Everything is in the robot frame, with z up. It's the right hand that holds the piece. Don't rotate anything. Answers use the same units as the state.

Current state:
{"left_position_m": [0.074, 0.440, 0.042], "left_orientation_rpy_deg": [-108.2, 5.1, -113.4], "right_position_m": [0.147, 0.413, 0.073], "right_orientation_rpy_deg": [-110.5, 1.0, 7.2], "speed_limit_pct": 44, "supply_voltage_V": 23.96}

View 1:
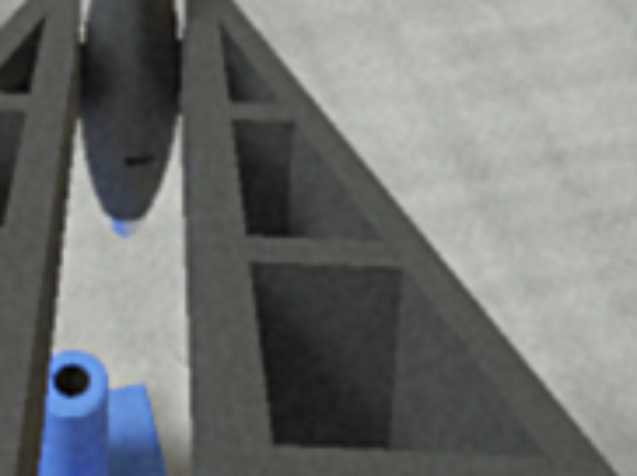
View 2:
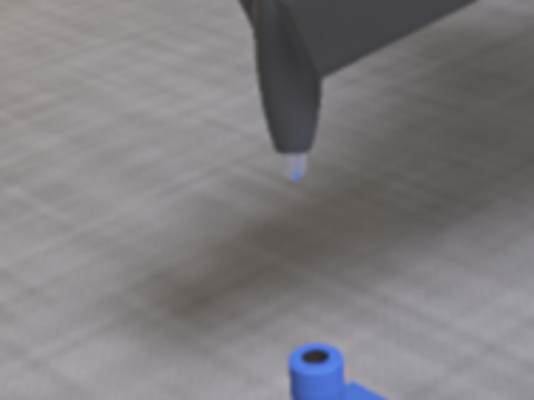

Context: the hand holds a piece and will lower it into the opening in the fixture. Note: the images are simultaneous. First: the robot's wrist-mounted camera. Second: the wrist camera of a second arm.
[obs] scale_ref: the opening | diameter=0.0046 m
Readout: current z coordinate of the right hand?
0.073 m
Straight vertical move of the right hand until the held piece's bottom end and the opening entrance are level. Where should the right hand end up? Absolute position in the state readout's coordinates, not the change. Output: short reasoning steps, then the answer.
Now at [0.147, 0.413, 0.073]
Move by [0.000, 0.000, -0.028]
x: 0.147 + 0.000 = 0.147
y: 0.413 + 0.000 = 0.413
z: 0.073 - 0.028 = 0.045
Final answer: [0.147, 0.413, 0.045]
